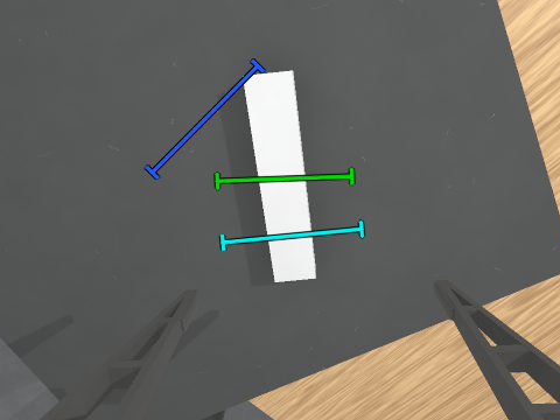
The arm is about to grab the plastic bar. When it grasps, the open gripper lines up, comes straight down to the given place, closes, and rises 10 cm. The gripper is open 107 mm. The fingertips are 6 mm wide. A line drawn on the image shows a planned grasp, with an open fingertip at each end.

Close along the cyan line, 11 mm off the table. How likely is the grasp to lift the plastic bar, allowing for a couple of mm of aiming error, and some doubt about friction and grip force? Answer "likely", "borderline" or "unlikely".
likely
